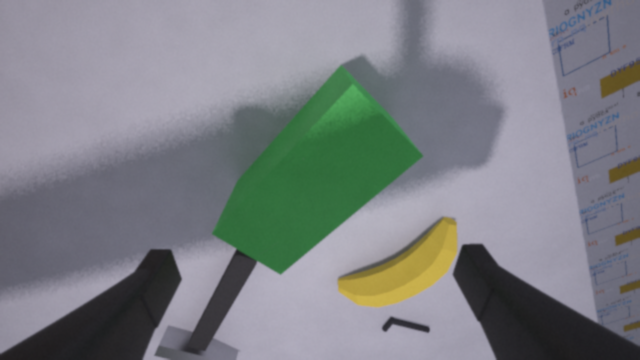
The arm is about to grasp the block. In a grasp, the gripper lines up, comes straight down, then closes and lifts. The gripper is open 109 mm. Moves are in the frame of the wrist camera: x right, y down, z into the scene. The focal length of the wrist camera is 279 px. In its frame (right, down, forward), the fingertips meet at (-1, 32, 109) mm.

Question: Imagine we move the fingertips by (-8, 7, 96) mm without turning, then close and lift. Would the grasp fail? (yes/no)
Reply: yes

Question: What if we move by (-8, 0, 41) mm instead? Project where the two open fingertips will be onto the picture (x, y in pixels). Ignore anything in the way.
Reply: (201, 241) and (403, 237)

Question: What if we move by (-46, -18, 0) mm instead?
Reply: (60, 219) and (340, 214)

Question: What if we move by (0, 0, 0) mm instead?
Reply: (177, 264) and (456, 260)

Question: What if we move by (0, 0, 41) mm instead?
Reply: (216, 241) and (419, 238)
